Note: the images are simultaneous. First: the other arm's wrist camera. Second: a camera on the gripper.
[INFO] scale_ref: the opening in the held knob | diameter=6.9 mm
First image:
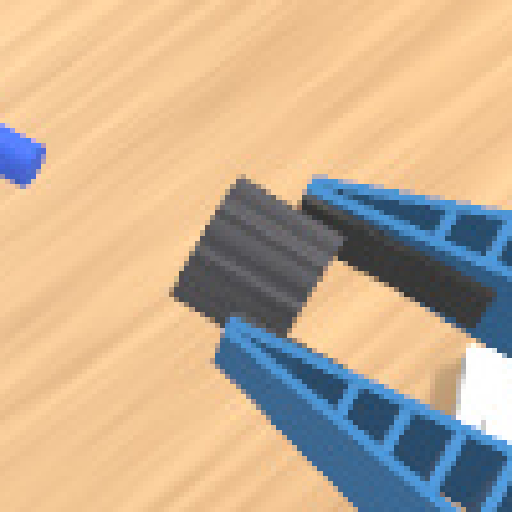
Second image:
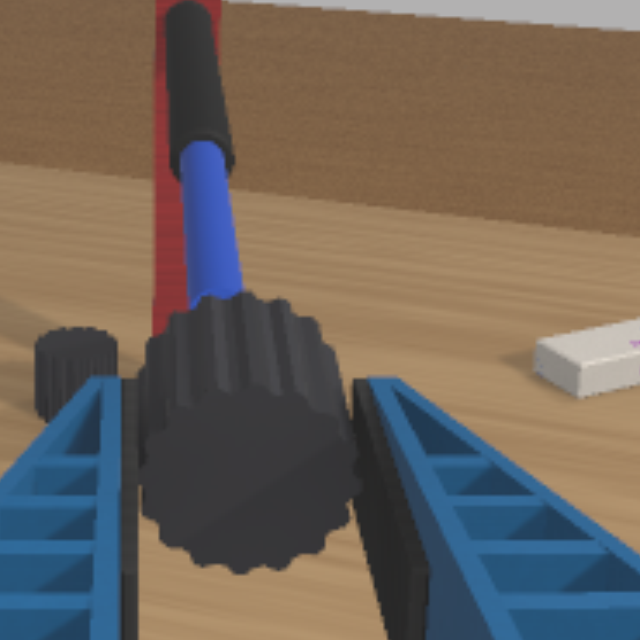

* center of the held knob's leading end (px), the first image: [205, 236]
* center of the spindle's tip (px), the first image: [33, 167]
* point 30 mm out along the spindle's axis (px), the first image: [216, 265]
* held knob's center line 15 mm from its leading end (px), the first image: [298, 291]
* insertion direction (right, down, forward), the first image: [-0.86, -0.49, 0.13]
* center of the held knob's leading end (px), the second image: [238, 379]
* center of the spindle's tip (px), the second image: [218, 314]
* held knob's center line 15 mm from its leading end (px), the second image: [247, 470]
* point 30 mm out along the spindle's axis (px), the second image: [231, 441]
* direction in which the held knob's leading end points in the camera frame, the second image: [0.01, -0.36, 0.93]
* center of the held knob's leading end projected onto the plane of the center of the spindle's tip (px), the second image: [224, 273]
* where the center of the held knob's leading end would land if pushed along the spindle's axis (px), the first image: [36, 146]
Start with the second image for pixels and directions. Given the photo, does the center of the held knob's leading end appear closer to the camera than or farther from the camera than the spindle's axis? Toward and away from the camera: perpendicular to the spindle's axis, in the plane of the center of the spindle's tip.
closer
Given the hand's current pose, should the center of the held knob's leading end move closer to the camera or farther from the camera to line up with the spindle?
farther
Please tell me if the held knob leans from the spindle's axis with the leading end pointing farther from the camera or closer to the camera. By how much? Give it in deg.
closer, 5°
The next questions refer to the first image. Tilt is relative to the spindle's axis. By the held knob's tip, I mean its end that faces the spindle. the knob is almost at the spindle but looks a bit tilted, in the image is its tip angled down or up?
its tip is angled up.
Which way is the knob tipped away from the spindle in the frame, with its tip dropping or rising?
rising
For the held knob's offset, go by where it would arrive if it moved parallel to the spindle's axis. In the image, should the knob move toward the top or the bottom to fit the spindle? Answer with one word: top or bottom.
bottom
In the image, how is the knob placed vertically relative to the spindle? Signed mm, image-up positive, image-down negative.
+3 mm
